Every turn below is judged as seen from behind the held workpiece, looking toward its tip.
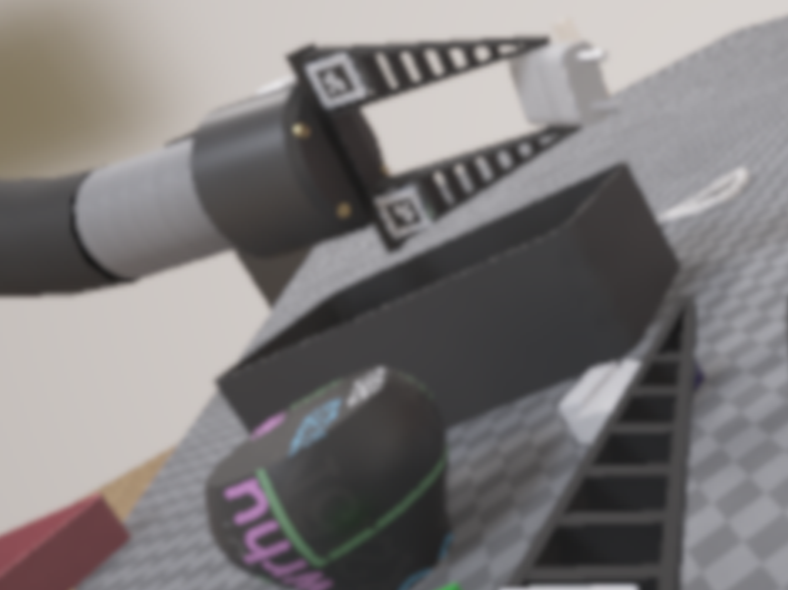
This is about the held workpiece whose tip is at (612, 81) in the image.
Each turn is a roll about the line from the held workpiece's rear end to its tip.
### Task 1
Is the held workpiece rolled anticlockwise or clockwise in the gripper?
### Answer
anticlockwise
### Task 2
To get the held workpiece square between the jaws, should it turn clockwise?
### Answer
yes
